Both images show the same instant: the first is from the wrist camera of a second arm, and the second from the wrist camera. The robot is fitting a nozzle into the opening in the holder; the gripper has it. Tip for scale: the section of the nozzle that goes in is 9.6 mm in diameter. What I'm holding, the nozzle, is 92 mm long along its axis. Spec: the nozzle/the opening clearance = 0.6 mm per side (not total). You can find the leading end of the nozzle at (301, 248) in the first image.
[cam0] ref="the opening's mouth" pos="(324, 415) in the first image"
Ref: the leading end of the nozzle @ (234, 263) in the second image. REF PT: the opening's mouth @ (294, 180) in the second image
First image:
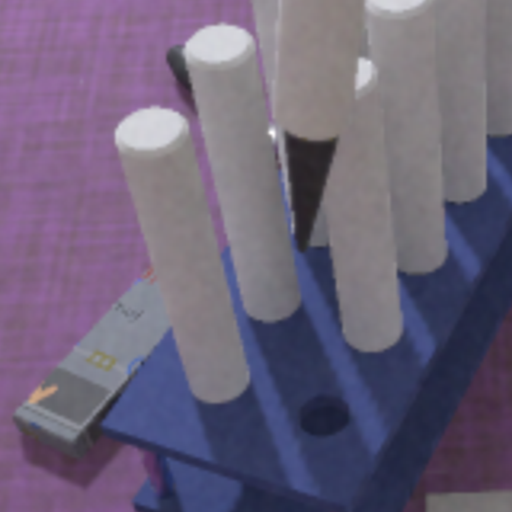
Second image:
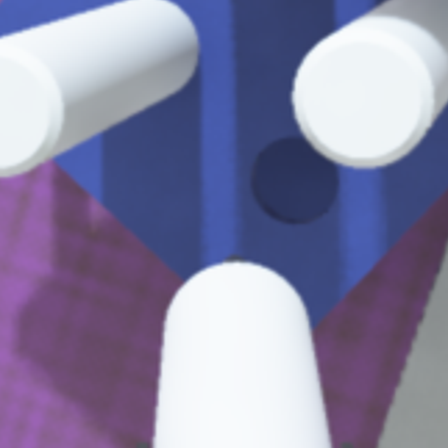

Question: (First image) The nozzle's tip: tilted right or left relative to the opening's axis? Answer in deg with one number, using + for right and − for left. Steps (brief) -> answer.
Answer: Tip at (301, 248)
30 mm back along its center line: (313, 102)
If it were straight, that would be at (276, 105)
The difference has a component of 37.1 px right
At about 6.47 px/mm, that's 37.1 / 6.47 = 5.7 mm
Its tail end leans asin(5.7 / 30) = 11° that way, so its tip points left
So: -11

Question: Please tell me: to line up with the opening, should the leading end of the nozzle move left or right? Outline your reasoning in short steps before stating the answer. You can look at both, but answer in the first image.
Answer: Tip at (301, 248), opening at (324, 415)
Gap along the axis ≈ 46.6 mm
Pushed straight in, it lands at (331, 418)
Its miss has a component of 6.4 px right
Scale that way ≈ 4.94 px/mm
Offset = 6.4 / 4.94 = 1.3 mm
So: left

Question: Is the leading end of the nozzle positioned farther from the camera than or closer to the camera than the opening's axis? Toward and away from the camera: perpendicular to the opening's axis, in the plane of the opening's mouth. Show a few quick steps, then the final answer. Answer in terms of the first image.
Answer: The first image: tip at (301, 248), opening at (324, 415)
The second image: tip at (234, 263), opening at (294, 180)
Let g be the gap along the axis, d the offset away from the first image's camera, and s the offset to the right in the first image
s ≈ 1.3 mm
In the first image it looks 29.0 mm out along the axis: 0.64 g + 0.77 d = 29.0
In the second image it looks 10.1 mm out along the axis: 0.22 g - 0.79 d - 0.57 s = 10.1
Solving: g = 46.3 mm, d = -0.8 mm
So: closer
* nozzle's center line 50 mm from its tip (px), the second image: (240, 405)
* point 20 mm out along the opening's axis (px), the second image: (267, 208)
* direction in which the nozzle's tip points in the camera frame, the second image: [0.00, -0.16, 0.99]
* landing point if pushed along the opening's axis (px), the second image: (303, 190)

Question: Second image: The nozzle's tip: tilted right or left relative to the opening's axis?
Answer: left
